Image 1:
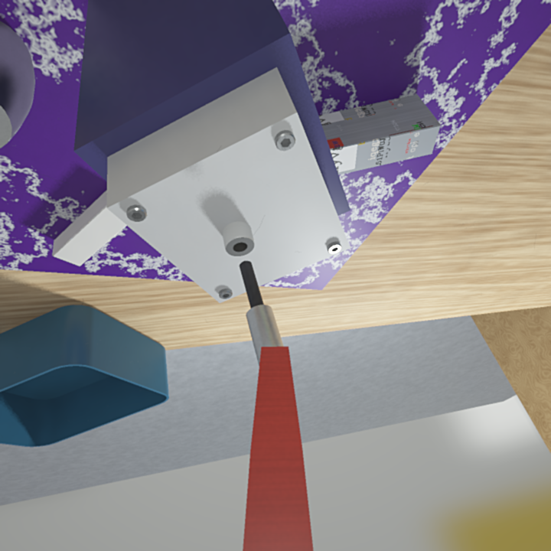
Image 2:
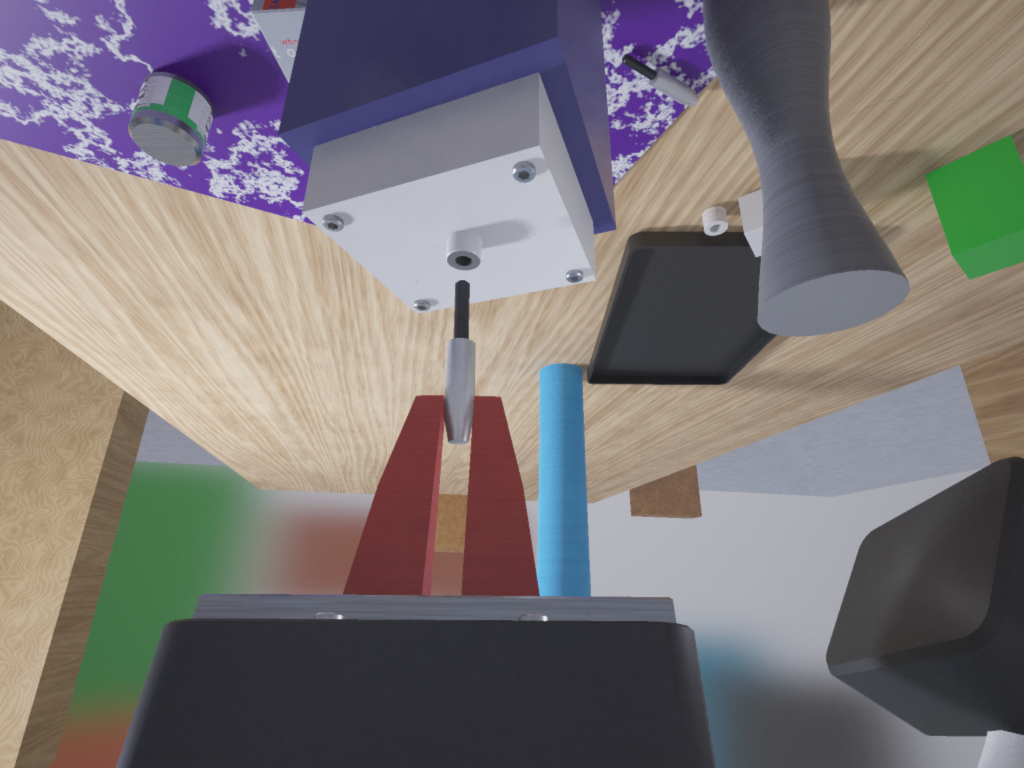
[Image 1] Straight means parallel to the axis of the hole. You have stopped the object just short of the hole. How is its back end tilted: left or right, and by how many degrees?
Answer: Right, 2.3°
